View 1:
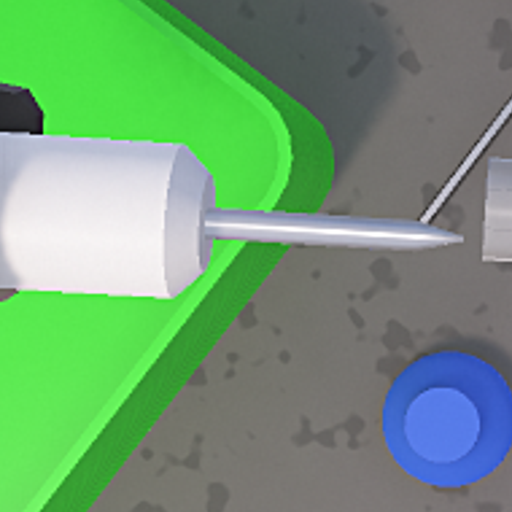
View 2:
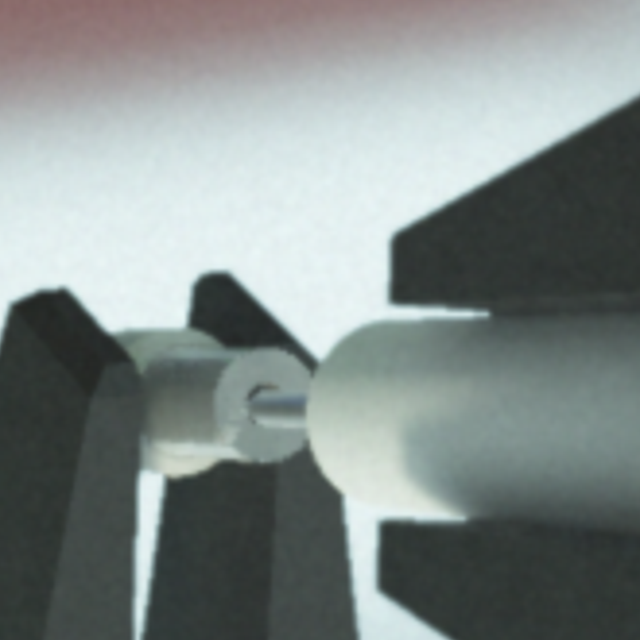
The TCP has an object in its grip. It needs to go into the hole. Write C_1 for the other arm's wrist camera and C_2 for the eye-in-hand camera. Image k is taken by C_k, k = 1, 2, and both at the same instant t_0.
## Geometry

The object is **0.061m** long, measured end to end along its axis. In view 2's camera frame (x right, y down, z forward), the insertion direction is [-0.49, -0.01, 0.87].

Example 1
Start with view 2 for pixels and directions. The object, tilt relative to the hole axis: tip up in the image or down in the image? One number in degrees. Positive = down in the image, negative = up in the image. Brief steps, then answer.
Tip at (244, 407)
30 mm back along its center line: (478, 416)
If it were straight, that would be at (476, 417)
The difference has a component of 0.9 px up in the image
At about 18.47 px/mm, that's 0.9 / 18.47 = 0.0 mm
Its rear end leans asin(0.0 / 30) = 0° that way
Final answer: 0
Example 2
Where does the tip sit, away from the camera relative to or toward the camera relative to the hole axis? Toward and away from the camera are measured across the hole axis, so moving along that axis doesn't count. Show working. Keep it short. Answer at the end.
View 2: tip at (244, 407), hole at (267, 405)
View 1: tip at (463, 238), hole at (485, 208)
Let g be the gap along the axis, d the offset away from view 2's camera, and s the offset downward in view 2
s ≈ 0.2 mm
In view 2 it looks -1.4 mm out along the axis: 0.42 g + 0.91 d = -1.4
In view 1 it looks 1.5 mm out along the axis: 1.0 g + 0.01 s = 1.5
Solving: g = 1.5 mm, d = -2.2 mm
Final answer: toward
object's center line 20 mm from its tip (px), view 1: (182, 221)
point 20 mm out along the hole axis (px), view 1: (204, 192)
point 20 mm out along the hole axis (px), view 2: (412, 411)
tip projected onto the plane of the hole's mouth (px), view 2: (235, 407)
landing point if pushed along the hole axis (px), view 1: (483, 240)
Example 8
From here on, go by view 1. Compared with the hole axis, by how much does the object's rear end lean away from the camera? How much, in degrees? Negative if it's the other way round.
0
